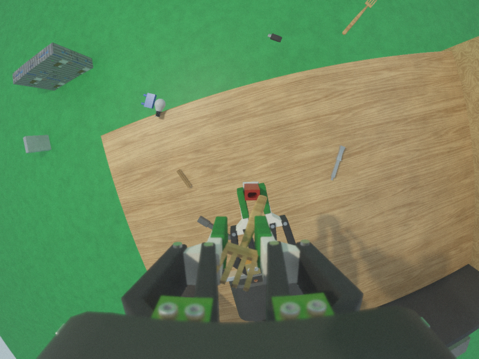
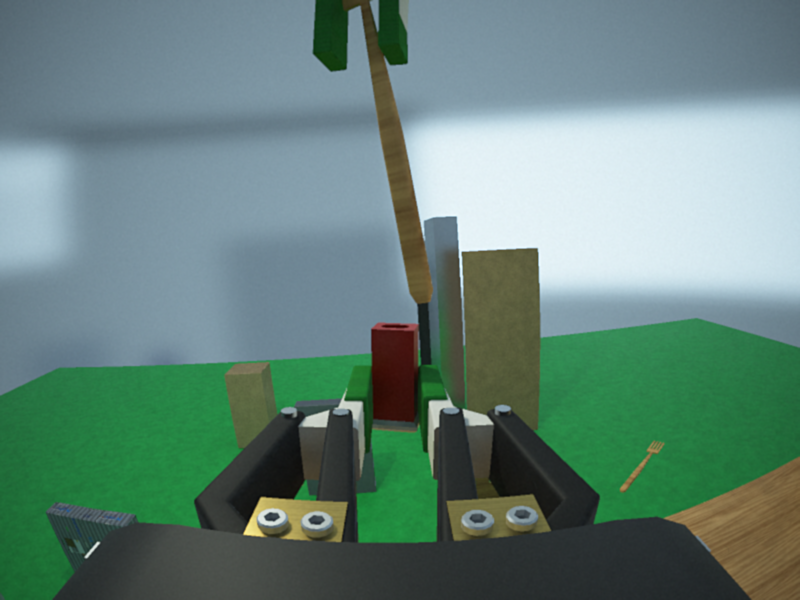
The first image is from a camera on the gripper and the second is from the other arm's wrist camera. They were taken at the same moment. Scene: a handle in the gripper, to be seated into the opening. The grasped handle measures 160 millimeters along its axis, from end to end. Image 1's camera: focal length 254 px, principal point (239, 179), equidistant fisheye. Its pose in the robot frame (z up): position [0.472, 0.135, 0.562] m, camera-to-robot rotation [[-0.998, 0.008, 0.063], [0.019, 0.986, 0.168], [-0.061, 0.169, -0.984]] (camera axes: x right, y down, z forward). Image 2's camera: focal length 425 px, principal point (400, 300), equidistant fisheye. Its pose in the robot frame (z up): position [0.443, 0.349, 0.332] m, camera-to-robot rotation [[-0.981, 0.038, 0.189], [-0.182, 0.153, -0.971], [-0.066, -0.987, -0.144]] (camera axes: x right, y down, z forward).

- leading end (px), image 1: (263, 196)
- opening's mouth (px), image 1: (252, 195)
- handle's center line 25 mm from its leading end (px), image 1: (260, 203)
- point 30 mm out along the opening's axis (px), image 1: (254, 202)
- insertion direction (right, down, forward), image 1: [0.00, -0.17, 0.99]
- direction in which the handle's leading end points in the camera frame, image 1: [0.18, -0.17, 0.97]
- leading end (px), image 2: (423, 302)
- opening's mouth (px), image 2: (395, 326)
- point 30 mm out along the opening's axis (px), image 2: (394, 245)
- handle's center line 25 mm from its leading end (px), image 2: (410, 234)
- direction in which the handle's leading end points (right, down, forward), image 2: [0.18, 0.98, 0.12]
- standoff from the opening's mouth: 9.3 mm
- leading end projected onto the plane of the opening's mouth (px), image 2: (423, 327)
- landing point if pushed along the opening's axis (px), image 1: (262, 194)
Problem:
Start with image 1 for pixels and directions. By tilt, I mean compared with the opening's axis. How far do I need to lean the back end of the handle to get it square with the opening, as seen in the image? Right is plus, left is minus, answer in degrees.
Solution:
10°
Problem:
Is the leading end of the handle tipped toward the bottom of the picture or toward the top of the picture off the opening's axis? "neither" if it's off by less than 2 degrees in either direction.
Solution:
neither
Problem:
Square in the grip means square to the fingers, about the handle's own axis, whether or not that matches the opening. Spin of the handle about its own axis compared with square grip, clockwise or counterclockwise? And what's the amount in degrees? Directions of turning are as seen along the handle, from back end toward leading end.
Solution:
Unclear from this view: somewhere between 23 degrees clockwise and 6 degrees counterclockwise. I'd look again from closer, or from another side.
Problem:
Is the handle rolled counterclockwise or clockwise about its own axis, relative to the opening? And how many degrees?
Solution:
Unclear from this view: probably between 24 degrees clockwise and 4 degrees counterclockwise. I'd look again from closer, or from another side.
